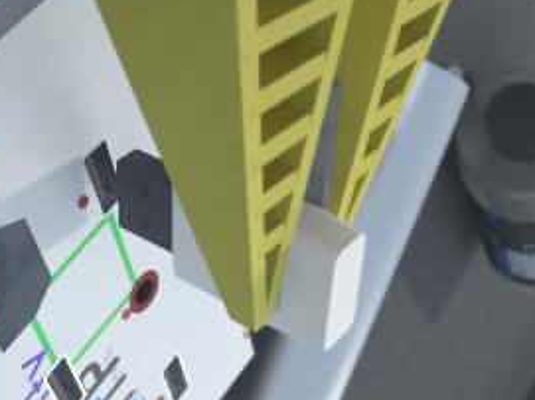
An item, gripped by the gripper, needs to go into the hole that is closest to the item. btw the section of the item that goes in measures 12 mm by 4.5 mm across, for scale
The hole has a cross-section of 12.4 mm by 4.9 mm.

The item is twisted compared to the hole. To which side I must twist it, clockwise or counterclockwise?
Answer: Counterclockwise

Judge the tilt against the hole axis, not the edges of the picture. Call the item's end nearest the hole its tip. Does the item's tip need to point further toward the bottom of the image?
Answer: Yes

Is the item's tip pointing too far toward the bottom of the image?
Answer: No
